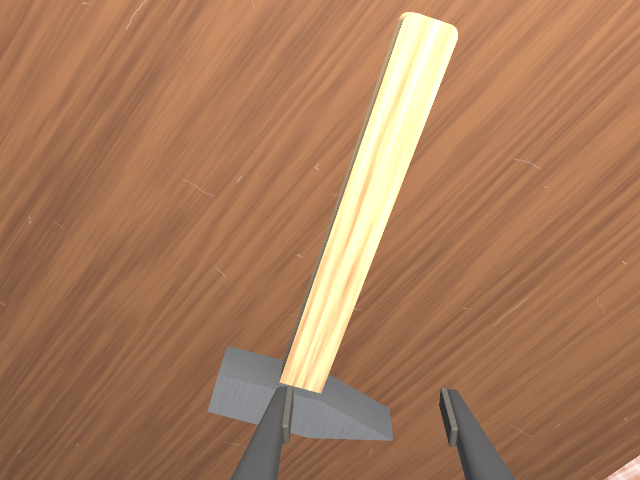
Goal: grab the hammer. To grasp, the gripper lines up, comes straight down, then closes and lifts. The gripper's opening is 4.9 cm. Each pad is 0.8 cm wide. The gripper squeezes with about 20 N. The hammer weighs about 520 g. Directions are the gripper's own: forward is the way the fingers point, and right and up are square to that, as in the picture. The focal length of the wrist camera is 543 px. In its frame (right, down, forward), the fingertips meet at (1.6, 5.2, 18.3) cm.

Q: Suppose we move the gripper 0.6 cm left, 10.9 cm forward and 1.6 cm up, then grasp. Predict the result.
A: It swings in the fingers, since they grip too far from its center of mass.

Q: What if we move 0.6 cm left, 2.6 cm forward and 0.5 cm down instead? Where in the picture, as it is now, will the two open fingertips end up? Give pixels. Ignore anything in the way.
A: (283, 359) and (410, 361)

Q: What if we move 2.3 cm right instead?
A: (361, 394) and (508, 396)

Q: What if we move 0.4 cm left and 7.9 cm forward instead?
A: (297, 282) and (402, 283)

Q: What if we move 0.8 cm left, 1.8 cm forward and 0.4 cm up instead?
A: (274, 352) and (409, 354)

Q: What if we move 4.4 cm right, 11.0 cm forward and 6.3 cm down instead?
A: (388, 355) and (475, 356)

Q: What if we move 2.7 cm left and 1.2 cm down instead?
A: (217, 419) and (358, 422)
